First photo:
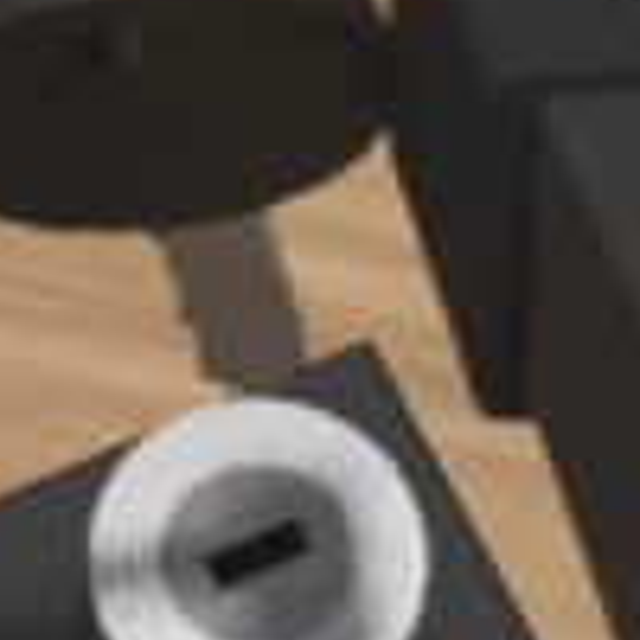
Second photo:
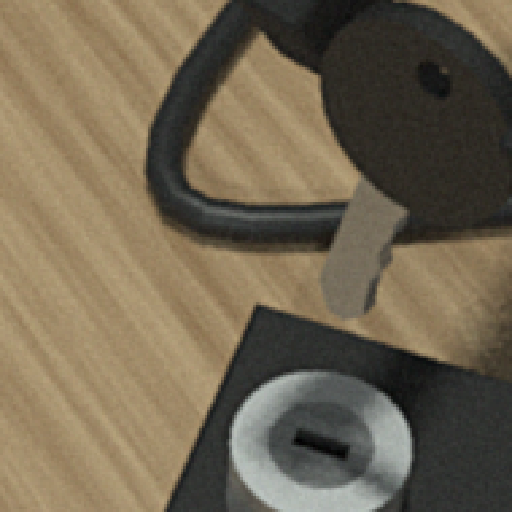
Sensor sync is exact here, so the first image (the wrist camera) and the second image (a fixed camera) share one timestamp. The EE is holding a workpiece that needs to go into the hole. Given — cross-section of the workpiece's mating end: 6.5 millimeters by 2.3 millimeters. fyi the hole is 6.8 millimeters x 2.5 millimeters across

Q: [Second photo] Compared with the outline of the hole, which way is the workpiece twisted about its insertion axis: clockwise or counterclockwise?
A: It's twisted clockwise.
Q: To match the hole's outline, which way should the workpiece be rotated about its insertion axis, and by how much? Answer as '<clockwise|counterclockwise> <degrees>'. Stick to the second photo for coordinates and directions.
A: counterclockwise 19.0
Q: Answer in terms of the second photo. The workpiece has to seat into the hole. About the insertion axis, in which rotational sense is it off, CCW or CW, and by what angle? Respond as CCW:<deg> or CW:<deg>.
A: CW:19.0
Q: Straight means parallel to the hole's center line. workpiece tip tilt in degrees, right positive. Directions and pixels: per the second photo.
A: -8.9
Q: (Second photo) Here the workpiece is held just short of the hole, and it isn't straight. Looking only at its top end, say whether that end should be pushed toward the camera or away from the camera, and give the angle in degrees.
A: Away from the camera, 2.6°
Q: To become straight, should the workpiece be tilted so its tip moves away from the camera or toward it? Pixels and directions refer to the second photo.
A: It should be tilted so its tip moves toward the camera.
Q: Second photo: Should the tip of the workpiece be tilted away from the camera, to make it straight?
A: No
